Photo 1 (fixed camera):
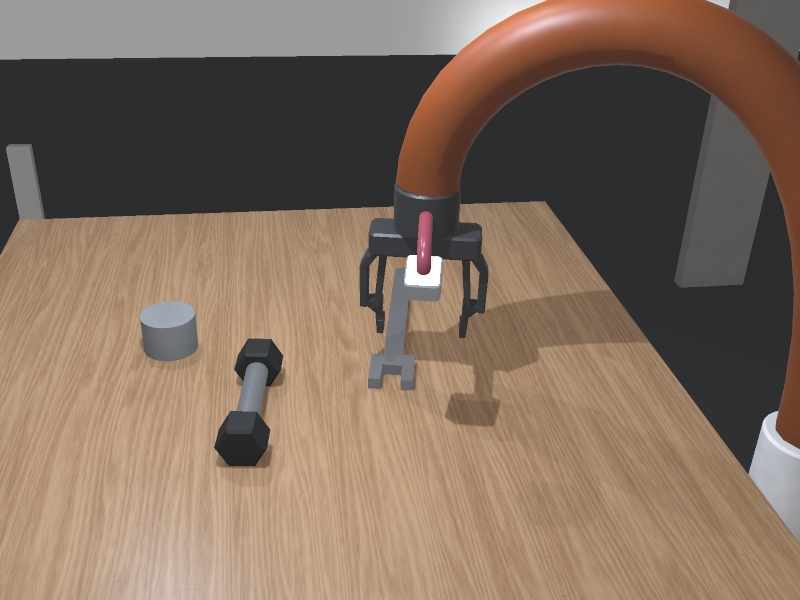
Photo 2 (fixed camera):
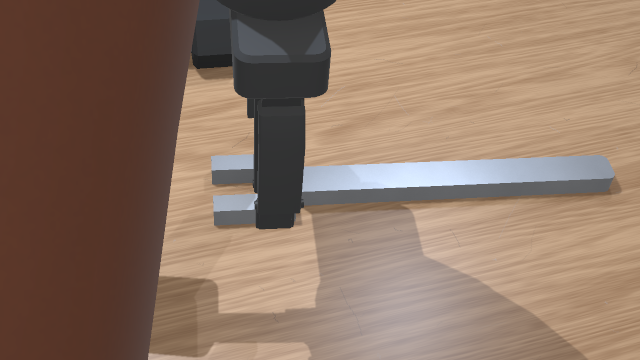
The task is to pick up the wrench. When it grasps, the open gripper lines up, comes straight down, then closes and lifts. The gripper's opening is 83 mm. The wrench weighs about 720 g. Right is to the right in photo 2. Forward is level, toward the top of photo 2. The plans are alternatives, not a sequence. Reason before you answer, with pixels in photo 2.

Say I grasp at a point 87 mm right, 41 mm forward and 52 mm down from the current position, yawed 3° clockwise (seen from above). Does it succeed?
Open fingertips: [393, 140] and [407, 230]
Their height above the table: 6 mm
Way in: clear.
The fingers overlap it by 8 mm from their tips.
Width at the pads: 23 mm
Once gripped, the pads press on it head-on.
Weight: about 720 g
Center of mass: [398, 182], 2 mm horizontally from the middle of where it's gripped
The pads can hold that.
Answer: Yes.

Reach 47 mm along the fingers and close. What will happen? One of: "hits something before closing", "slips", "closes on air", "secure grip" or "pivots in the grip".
Open fingertips: [263, 171] and [271, 271]
Their height above the table: 11 mm
Way in: a finger hits the wrench at [277, 168].
Answer: hits something before closing

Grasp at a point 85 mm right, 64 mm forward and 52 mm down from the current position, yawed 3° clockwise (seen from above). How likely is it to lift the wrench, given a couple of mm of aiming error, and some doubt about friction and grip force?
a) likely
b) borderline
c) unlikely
Open fingertips: [388, 118] and [401, 204]
Their height above the table: 6 mm
Way in: clear.
The fingers overlap it by 7 mm from their tips.
Width at the pads: 22 mm
Once gripped, the pads press on it head-on.
Weight: about 720 g
Center of mass: [398, 182], 1 mm horizontally from the middle of where it's gripped
The pads can hold that.
Answer: a
